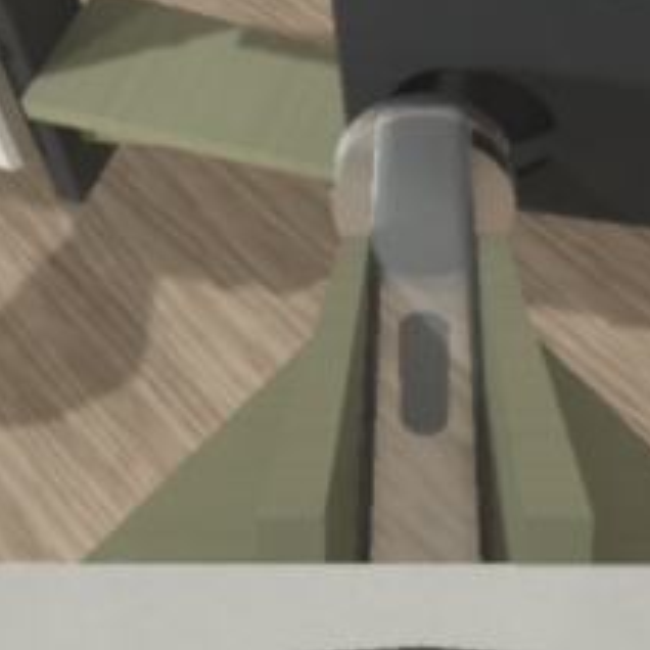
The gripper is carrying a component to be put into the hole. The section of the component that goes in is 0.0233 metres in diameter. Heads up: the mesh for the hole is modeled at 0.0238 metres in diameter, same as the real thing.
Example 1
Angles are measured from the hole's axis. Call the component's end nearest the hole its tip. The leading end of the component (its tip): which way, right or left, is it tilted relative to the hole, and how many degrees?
Left, 9°
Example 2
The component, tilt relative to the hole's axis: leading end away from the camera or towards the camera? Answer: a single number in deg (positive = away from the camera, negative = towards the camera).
16
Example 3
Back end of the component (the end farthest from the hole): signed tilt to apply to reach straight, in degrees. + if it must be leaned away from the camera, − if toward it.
16°
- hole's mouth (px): [471, 127]
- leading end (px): [423, 162]
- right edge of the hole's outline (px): [556, 147]
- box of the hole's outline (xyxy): [386, 67, 558, 181]
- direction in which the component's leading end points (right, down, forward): [0.02, -0.66, 0.75]
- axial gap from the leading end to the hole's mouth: 7.4 mm
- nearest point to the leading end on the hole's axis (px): [461, 169]
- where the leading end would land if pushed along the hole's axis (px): [433, 120]
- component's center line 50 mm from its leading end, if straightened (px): [337, 506]
